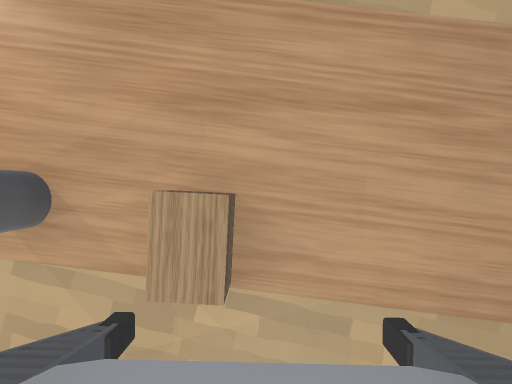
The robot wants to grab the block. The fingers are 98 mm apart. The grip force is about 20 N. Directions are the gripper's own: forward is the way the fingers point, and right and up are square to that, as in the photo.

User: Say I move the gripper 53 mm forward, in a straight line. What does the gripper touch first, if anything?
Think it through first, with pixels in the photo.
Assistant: Path of the gripper's tip: (257, 328) to (258, 282)
Height above the table: 88 mm to 35 mm
After 49 mm, a finger hits the block at (170, 275).
Answer: The block

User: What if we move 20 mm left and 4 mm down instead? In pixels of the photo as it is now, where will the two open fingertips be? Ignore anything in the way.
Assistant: (86, 333) and (331, 339)

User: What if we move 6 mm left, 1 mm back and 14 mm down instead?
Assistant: (120, 360) and (367, 365)
